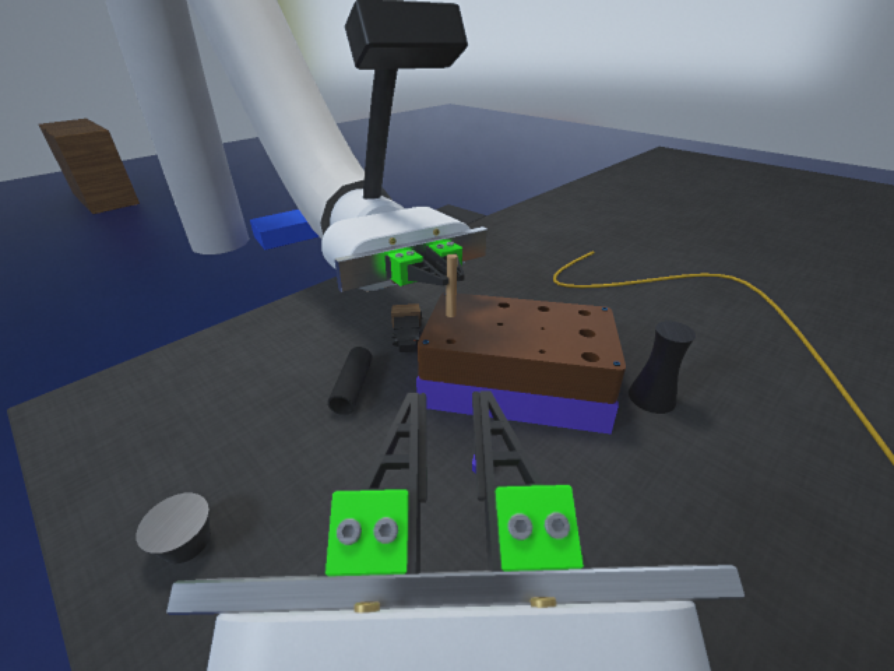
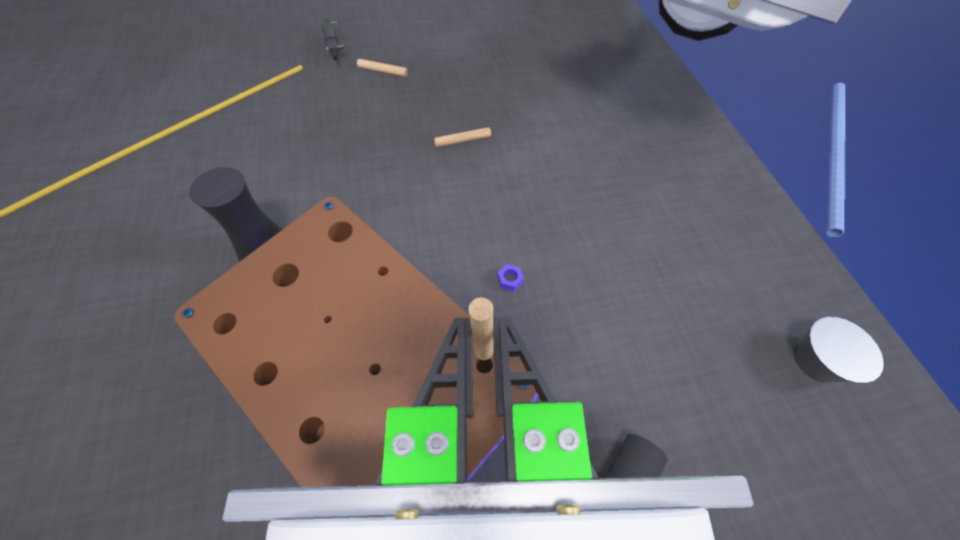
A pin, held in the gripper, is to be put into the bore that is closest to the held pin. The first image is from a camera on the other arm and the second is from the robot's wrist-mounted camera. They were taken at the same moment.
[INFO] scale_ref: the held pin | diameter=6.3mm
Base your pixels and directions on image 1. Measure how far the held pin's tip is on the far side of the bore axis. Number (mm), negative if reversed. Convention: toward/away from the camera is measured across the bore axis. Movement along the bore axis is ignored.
-0.1
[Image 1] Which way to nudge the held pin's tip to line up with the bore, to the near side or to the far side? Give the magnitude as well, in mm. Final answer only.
Far side, 0.1 mm
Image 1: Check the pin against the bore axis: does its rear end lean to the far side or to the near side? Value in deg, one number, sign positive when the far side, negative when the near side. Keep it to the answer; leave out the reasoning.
0
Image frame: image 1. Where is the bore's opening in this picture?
(450,341)
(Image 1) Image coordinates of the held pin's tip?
(451,314)
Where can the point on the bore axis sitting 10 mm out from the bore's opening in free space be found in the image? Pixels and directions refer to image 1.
(451,328)
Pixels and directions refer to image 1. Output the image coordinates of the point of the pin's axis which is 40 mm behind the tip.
(452,256)
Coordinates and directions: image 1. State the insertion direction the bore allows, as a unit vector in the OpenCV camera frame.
[-0.01, 0.85, 0.52]
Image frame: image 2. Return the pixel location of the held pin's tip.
(483,350)
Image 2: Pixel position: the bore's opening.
(484,364)
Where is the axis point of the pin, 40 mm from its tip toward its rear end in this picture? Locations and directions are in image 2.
(481,309)
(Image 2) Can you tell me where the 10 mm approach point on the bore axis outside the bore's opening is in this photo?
(484,358)
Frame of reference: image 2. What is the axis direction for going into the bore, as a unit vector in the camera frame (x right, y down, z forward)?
[0.02, 0.46, 0.89]
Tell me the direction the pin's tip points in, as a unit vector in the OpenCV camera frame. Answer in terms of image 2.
[0.03, 0.46, 0.89]
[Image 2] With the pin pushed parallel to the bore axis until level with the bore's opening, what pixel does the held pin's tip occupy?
(484,364)
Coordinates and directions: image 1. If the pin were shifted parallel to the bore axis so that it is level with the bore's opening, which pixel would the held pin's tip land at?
(450,341)
